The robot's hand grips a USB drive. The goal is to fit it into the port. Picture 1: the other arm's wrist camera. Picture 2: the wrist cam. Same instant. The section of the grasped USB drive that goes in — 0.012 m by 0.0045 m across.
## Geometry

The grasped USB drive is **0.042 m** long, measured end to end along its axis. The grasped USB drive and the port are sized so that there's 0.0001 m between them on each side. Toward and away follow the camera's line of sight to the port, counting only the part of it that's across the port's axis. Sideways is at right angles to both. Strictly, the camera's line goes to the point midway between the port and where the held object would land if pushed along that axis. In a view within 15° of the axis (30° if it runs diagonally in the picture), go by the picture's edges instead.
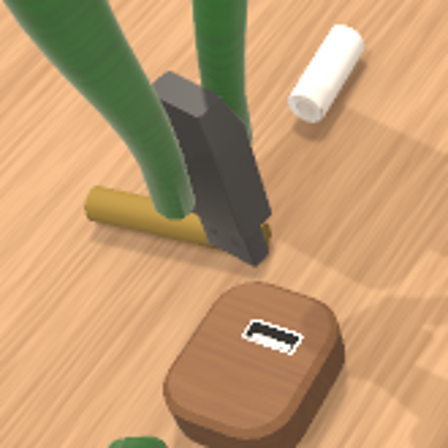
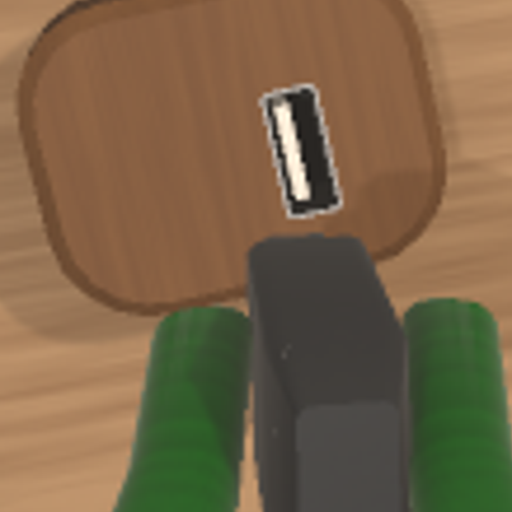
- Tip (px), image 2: (297, 308)
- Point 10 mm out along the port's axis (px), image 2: (309, 172)
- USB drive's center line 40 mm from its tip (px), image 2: (346, 488)
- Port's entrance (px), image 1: (272, 336)
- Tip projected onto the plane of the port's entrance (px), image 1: (278, 356)
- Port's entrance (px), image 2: (301, 152)
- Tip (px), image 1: (239, 247)
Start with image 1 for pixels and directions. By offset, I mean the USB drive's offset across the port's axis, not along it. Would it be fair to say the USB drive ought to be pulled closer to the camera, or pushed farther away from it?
pushed
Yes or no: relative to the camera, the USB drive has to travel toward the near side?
No
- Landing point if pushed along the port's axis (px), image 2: (268, 200)
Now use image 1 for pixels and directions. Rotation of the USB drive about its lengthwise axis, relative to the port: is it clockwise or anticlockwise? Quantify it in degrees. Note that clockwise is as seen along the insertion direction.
Clockwise, 10.6°
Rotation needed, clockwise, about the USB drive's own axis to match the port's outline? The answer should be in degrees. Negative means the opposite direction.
-10.6
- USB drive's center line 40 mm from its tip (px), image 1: (186, 102)
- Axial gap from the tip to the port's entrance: 40.4 mm
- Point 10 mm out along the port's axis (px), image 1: (263, 311)
